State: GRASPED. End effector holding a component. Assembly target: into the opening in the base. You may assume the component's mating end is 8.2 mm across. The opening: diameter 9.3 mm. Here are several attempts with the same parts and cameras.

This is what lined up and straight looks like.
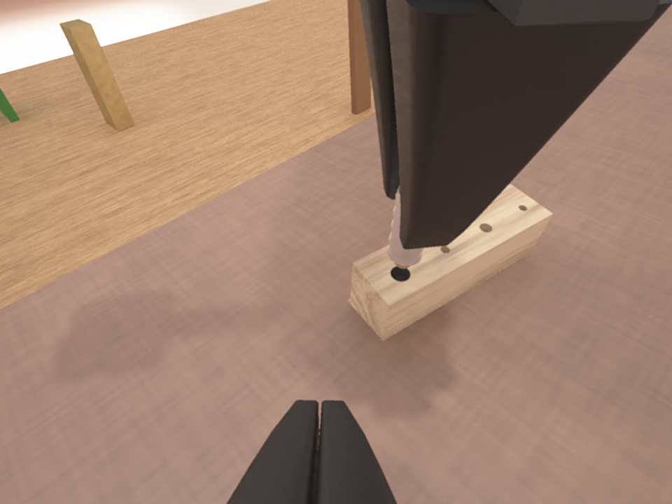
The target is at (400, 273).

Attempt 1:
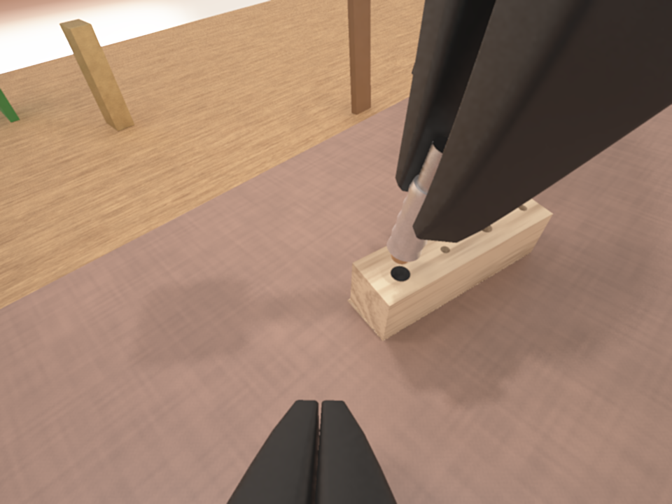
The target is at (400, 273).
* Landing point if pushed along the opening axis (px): (396, 272)
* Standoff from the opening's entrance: 10.8 mm

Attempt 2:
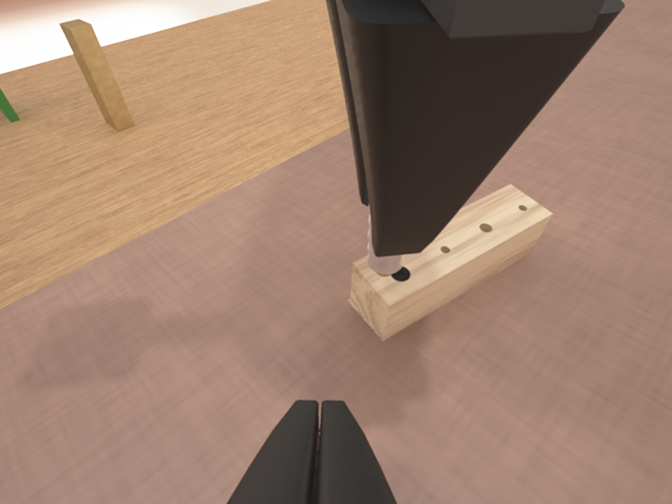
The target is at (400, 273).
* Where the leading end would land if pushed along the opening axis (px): (382, 281)
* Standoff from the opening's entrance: 8.5 mm

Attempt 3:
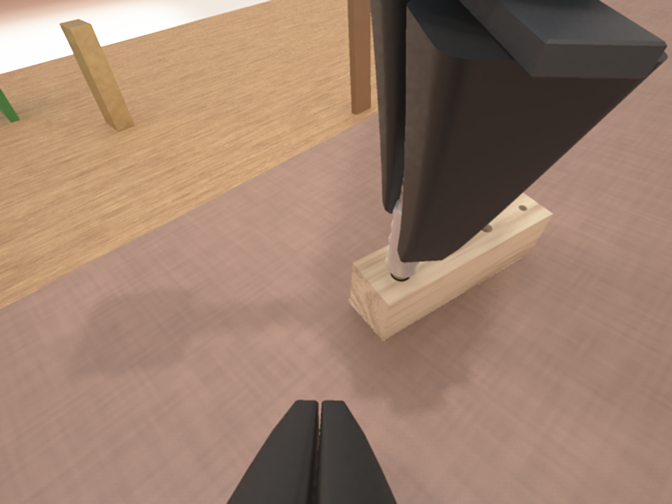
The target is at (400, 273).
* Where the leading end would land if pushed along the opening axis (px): (400, 272)
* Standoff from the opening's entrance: 0.2 mm

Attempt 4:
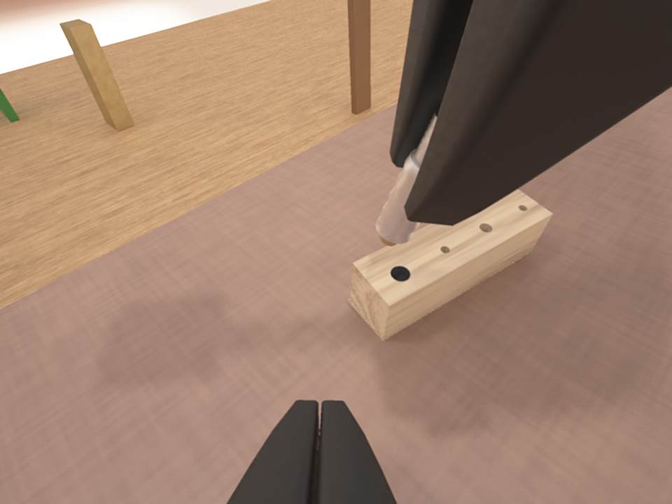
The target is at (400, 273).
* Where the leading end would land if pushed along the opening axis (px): (382, 276)
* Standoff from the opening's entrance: 25.2 mm

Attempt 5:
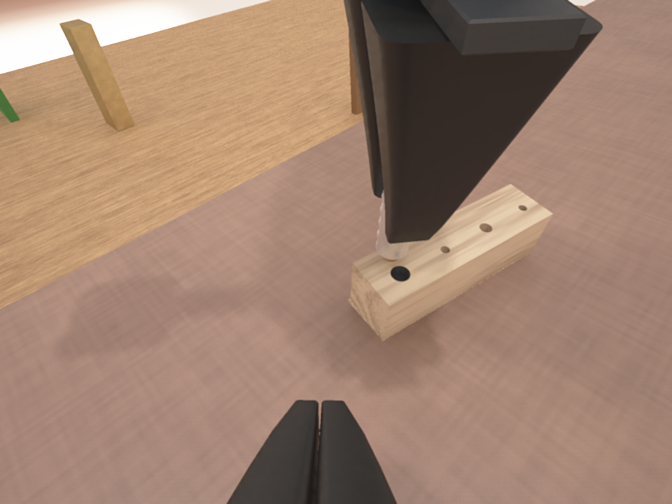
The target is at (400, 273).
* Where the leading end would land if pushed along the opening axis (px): (390, 255)
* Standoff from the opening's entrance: 0.2 mm

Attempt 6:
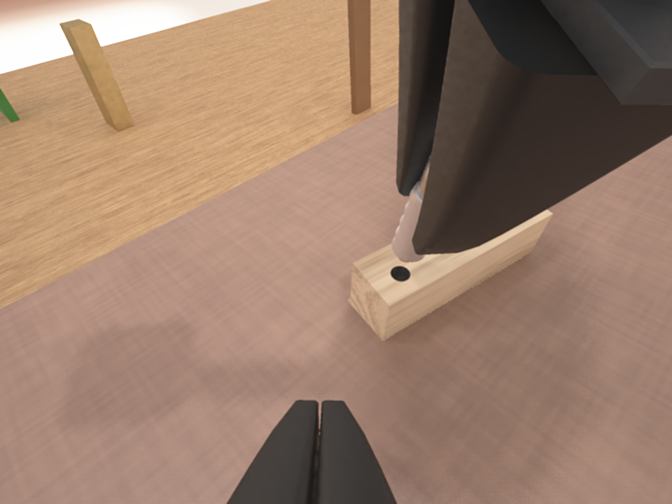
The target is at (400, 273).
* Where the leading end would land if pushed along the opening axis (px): (402, 271)
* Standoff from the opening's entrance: 12.0 mm

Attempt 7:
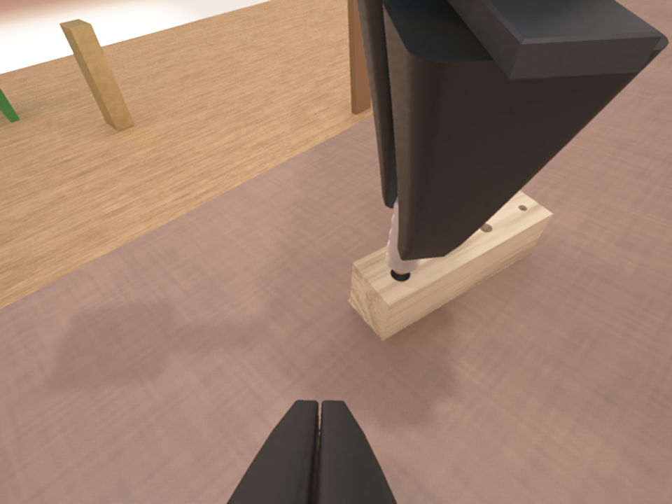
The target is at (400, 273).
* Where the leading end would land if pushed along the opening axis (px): (399, 273)
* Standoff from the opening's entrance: 4.7 mm
